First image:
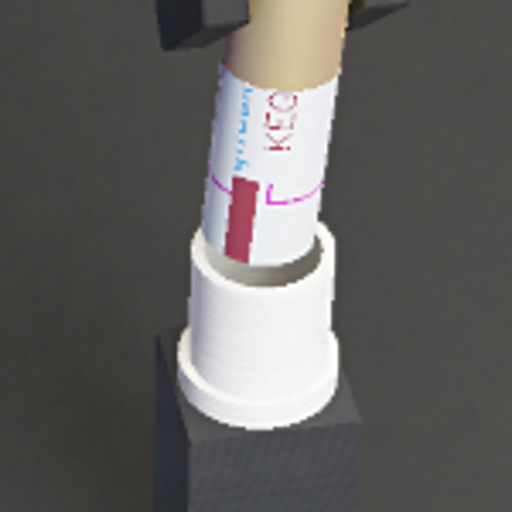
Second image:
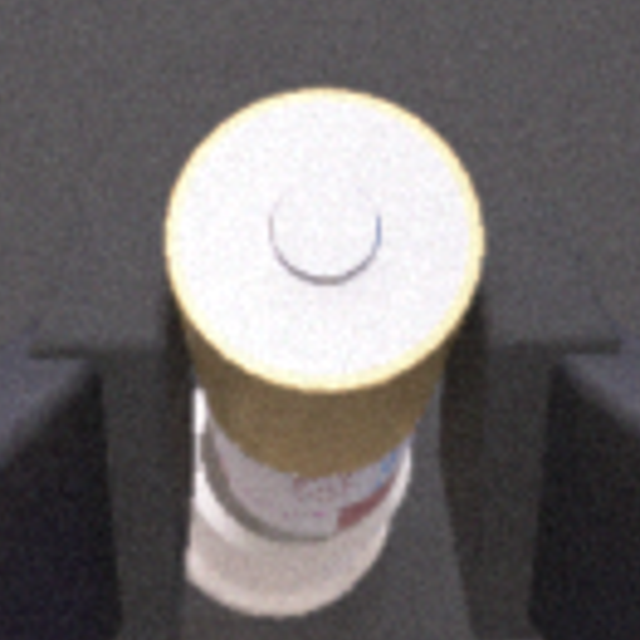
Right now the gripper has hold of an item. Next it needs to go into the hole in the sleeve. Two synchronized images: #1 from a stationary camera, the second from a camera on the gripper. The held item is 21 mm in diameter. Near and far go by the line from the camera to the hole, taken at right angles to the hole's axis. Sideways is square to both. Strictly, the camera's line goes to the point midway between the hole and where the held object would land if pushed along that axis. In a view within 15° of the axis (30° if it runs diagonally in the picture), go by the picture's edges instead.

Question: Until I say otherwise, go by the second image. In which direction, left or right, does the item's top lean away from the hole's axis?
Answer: left
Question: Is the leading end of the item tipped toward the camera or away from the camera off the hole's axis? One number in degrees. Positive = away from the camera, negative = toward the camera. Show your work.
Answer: If it were straight, the item would be seen about 16° from end-on
It's seen about 11° from end-on
Its top leans 16 - 11 = 5° toward the camera, so its leading end points away from the camera
Answer: +5
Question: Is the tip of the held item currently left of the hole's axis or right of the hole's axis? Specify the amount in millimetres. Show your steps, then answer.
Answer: Leading end at (311, 442), hole at (296, 449)
Gap along the axis ≈ 3.9 mm
Pushed straight in, it lands at (307, 451)
Its miss has a component of 10.7 px right
Scale that way ≈ 8.64 px/mm
Offset = 10.7 / 8.64 = 1.2 mm
Answer: right, 1.2 mm
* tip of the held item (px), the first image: (257, 233)
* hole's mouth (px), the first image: (263, 249)
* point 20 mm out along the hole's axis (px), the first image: (267, 164)
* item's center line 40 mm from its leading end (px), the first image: (282, 47)
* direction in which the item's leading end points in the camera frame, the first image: [-0.07, 0.75, 0.65]
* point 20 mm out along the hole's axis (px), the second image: (316, 402)
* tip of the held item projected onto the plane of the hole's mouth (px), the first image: (256, 250)
